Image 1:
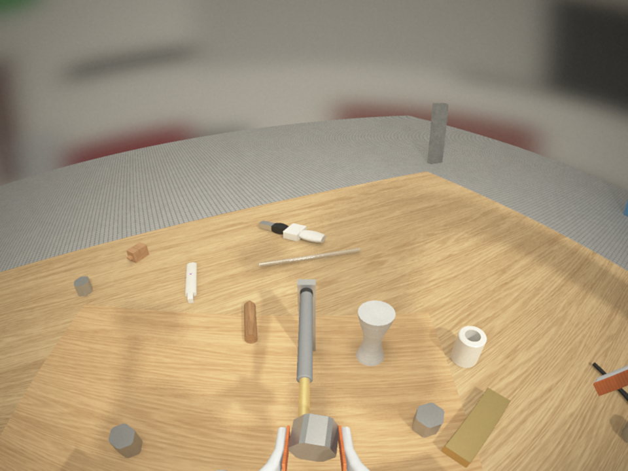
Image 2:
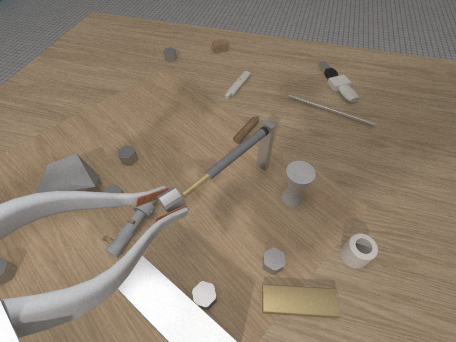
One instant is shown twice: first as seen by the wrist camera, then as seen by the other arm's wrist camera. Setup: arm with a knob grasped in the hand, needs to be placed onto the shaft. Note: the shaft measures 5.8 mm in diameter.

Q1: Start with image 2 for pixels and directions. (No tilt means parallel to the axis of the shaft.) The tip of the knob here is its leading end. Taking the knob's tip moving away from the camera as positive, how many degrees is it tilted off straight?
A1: -4.6°

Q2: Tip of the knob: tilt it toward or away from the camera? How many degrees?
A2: Away, 4.6°

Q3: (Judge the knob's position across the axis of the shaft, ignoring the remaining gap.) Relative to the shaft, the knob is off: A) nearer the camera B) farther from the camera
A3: A

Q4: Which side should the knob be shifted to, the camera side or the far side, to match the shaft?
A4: The far side, 13.5 mm.

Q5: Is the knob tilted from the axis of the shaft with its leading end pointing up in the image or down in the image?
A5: down

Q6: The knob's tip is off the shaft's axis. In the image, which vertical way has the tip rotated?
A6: Down

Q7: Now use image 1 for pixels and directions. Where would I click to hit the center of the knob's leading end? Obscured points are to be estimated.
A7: (316, 424)

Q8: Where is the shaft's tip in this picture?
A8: (303, 425)

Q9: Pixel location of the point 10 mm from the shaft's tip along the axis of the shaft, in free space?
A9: (303, 442)

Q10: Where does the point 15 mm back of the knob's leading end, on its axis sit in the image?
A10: (311, 452)

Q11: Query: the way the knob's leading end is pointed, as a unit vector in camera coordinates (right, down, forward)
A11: [0.13, -0.49, 0.86]

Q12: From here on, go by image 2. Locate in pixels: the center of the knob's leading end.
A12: (180, 196)

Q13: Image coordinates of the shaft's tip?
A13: (183, 195)

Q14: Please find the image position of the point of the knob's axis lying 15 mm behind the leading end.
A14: (163, 206)

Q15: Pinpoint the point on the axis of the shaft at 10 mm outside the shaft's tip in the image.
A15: (174, 202)

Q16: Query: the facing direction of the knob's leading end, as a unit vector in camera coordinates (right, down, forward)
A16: [0.80, -0.51, 0.33]

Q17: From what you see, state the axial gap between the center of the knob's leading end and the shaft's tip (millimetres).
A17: 5.9 mm

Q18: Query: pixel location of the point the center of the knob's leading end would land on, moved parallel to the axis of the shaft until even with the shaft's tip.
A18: (185, 192)

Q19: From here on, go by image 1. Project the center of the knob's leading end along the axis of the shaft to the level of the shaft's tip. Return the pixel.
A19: (316, 413)

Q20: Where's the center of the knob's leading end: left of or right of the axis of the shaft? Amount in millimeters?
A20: right, 5.9 mm

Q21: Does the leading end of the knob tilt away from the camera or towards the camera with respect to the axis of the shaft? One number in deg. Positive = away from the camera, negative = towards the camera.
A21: -1.1

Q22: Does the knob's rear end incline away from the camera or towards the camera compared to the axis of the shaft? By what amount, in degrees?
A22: away, 1.1°
